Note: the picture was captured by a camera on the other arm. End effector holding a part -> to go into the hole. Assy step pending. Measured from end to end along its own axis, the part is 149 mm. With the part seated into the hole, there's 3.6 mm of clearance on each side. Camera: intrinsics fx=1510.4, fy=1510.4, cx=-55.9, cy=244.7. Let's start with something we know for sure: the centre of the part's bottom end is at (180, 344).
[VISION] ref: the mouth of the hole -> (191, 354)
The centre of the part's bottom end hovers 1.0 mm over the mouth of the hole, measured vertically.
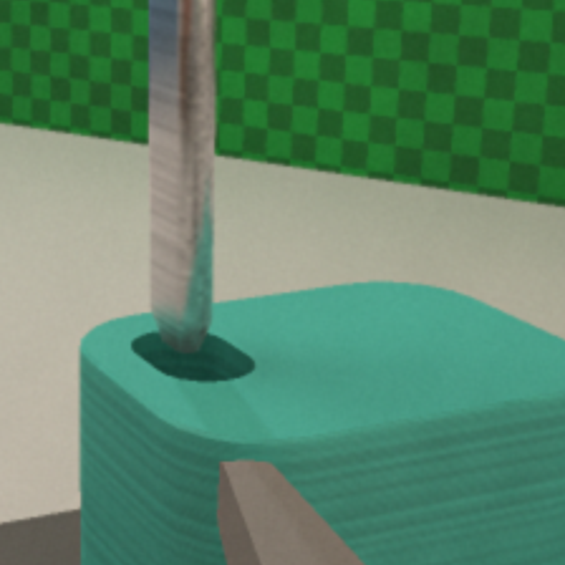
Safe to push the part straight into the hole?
Yes. It's lined up and straight, so push it straight in.
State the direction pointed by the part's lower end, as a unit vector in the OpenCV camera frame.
[0.04, 0.96, 0.28]
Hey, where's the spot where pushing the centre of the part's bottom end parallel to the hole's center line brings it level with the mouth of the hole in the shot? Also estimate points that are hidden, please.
(180, 351)
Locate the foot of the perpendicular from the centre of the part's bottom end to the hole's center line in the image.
(191, 347)
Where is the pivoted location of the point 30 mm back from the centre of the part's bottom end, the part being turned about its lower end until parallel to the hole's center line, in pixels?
(184, 97)
